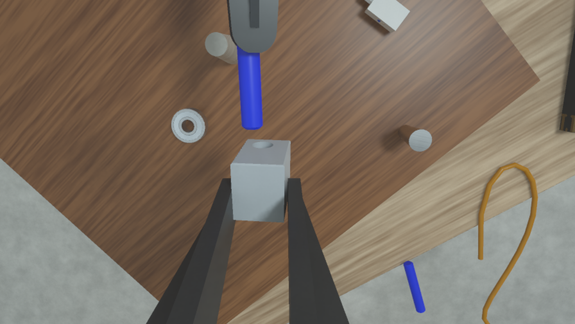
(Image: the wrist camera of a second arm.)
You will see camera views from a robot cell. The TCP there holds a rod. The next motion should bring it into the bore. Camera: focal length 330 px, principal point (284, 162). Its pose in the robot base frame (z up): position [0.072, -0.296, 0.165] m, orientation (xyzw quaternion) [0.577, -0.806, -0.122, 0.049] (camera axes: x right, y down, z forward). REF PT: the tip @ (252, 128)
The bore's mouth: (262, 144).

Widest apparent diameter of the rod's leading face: 15 px
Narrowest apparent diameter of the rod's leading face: 3 px
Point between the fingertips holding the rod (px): (252, 51)
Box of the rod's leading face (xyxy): [244, 126, 260, 129]
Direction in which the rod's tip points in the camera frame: [0.02, 0.95, 0.31]
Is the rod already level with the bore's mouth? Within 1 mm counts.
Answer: No
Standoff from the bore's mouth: 7.2 mm
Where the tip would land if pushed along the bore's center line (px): (252, 145)
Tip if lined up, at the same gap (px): (262, 127)
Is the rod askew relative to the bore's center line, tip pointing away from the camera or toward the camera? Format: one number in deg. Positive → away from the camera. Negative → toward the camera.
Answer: -3
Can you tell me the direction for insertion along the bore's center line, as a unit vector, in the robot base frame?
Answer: [-0.93, 0.35, -0.10]
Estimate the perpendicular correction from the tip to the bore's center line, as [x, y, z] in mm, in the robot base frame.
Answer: [-1.2, -3.6, -1.3]
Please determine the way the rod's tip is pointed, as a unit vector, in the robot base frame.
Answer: [-0.95, 0.31, -0.06]
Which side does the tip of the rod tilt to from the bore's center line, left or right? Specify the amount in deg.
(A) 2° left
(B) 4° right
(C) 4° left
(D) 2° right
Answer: D
